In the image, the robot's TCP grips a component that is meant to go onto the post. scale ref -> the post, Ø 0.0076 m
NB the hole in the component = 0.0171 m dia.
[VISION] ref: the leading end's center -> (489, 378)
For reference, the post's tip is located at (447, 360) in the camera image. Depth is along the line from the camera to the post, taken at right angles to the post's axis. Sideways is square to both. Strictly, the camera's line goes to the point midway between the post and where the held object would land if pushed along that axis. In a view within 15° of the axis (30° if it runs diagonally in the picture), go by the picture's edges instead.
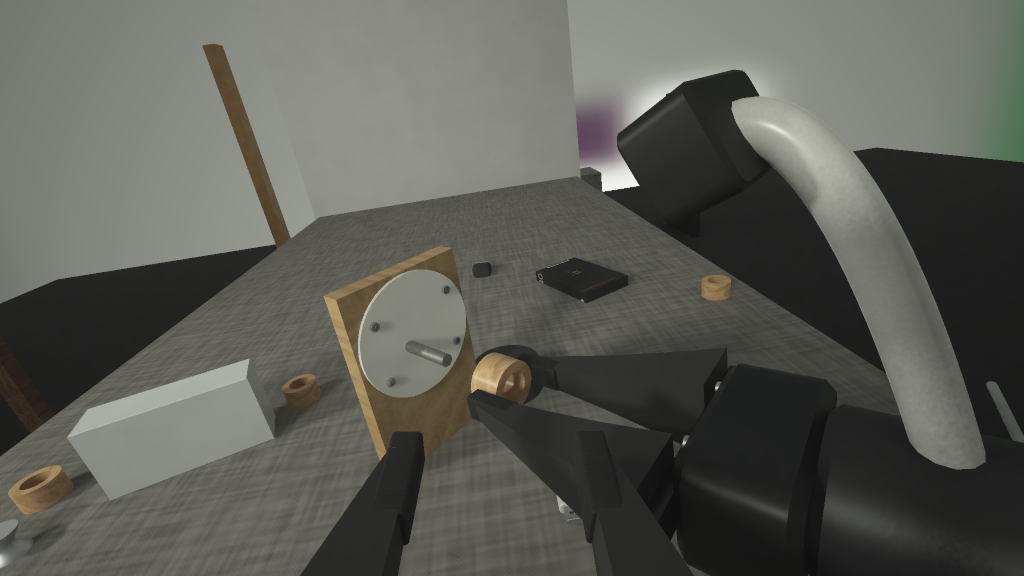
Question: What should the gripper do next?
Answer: It's lined up and straight, so push it straight on.

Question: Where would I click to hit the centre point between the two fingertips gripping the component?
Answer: (499, 383)

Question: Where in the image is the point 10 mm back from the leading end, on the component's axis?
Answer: (503, 383)

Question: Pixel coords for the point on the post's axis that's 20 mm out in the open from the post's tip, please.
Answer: (470, 369)

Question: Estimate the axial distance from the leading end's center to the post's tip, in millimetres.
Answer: 34.0

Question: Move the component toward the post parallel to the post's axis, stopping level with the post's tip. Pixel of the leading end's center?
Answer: (447, 361)

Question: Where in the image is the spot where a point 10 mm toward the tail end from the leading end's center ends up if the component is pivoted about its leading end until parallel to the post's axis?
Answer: (503, 383)

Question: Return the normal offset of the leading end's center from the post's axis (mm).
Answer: 0.8
